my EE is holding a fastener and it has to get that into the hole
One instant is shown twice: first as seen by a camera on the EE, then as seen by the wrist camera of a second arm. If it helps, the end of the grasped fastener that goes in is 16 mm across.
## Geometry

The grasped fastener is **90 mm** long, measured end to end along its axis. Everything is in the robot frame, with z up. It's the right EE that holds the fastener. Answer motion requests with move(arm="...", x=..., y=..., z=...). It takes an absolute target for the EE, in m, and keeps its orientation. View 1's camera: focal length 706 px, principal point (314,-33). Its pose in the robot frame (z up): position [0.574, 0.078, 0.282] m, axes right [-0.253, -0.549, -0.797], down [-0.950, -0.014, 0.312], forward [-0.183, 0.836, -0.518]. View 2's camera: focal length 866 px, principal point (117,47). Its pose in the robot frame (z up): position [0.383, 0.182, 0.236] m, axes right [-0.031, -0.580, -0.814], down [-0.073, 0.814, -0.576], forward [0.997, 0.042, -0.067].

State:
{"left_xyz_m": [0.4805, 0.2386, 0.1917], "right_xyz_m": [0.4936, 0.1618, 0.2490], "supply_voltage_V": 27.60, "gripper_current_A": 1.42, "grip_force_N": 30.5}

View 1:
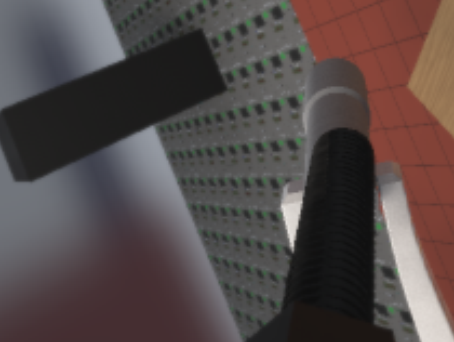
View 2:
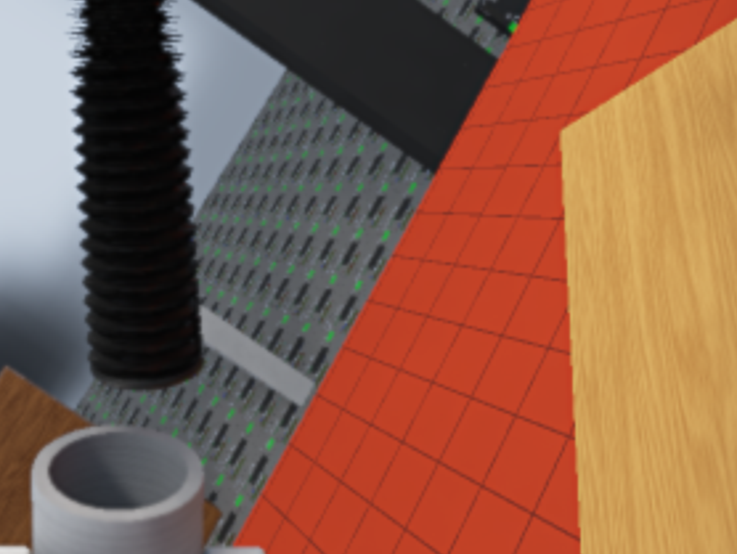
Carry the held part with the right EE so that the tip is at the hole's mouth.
move(arm="right", x=0.4781, y=0.1686, z=0.2496)
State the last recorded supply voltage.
27.60 V
